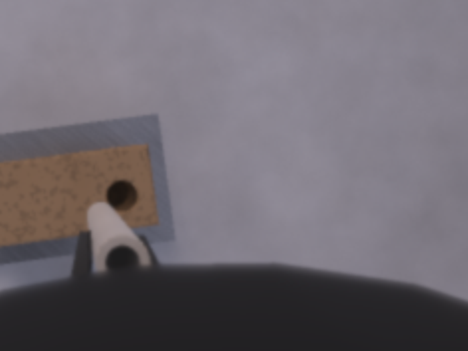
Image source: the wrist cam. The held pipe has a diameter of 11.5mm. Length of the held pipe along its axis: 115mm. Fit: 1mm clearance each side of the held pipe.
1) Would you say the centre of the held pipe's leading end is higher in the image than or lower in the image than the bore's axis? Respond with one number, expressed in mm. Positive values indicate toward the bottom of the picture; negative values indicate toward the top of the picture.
7
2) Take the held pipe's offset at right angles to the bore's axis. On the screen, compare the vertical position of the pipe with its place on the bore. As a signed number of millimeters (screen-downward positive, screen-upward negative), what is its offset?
+7 mm
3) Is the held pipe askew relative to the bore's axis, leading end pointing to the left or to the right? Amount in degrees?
4.8 degrees right
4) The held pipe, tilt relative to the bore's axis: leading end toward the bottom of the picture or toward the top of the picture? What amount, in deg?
1.7 degrees down
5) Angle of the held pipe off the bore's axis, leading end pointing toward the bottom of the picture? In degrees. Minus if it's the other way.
1.7
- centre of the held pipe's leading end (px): [100, 216]
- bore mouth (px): [122, 196]
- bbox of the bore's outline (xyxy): [106, 180, 137, 211]
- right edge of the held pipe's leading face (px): [114, 216]
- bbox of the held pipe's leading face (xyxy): [87, 202, 114, 230]
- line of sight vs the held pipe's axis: 5.3 degrees
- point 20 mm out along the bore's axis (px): [130, 200]
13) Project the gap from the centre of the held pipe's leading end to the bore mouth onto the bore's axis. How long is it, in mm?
Hard to tell from nearly end-on: roughly 0 to 16 mm. A look from the side would settle it.
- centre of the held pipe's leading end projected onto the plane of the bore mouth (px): [98, 213]
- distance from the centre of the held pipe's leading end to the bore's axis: 13 mm
